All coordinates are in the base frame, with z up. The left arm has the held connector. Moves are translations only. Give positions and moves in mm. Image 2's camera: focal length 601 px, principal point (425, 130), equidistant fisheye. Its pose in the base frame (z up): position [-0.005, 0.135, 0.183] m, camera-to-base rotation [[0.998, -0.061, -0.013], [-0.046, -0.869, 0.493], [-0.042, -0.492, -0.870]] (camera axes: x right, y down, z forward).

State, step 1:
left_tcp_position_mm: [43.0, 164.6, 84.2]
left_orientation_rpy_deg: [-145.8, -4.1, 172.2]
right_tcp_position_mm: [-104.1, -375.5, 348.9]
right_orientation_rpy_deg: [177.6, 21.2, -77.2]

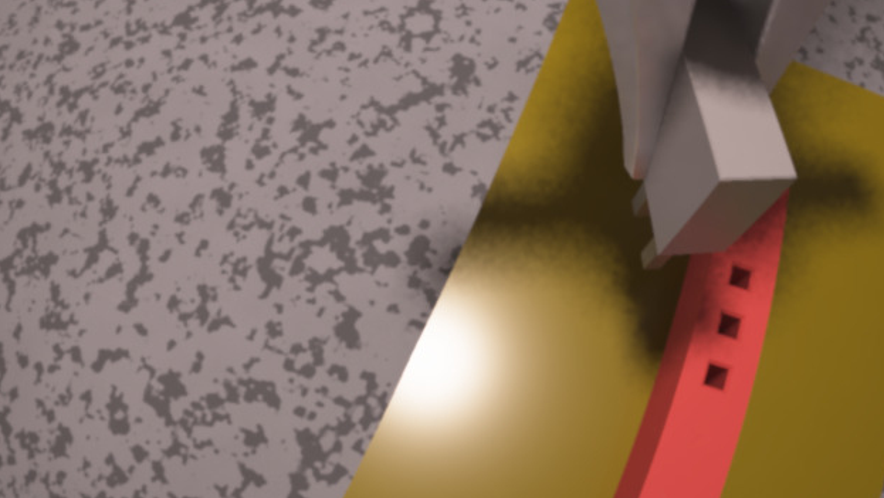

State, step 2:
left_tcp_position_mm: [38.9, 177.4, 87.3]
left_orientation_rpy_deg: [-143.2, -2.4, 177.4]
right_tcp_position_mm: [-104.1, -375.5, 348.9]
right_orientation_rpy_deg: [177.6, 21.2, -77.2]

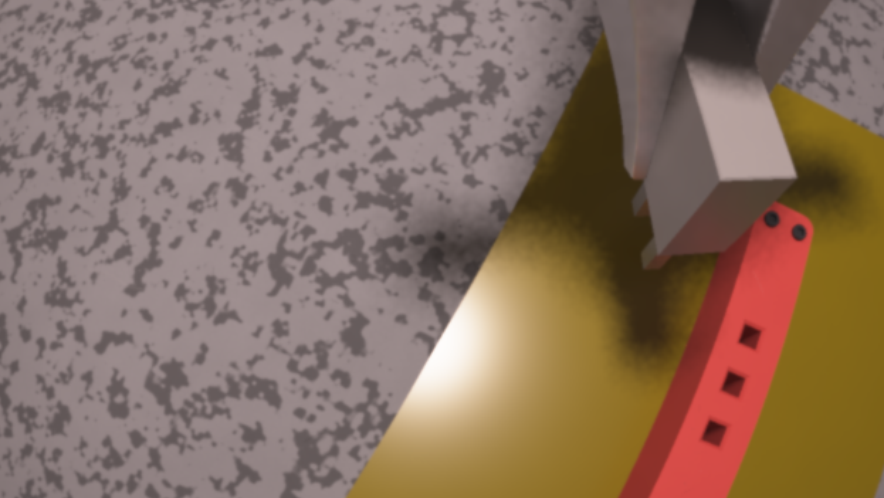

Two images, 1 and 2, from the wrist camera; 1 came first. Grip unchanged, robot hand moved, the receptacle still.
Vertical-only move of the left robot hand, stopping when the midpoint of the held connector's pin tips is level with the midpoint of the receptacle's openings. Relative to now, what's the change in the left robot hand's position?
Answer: [0.0, 0.0, -13.7]

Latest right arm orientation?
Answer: [177.6, 21.2, -77.2]

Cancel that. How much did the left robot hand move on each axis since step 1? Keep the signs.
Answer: [-4.1, 12.8, 3.1]

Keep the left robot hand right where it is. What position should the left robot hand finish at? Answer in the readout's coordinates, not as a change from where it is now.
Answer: [38.9, 177.4, 87.3]
